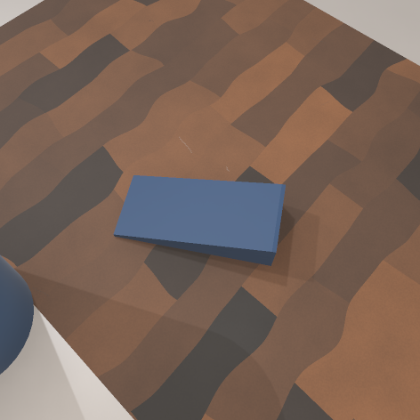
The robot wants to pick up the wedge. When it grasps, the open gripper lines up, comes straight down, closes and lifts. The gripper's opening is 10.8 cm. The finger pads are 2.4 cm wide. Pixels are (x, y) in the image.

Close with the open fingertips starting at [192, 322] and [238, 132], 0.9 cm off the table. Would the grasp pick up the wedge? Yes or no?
Yes
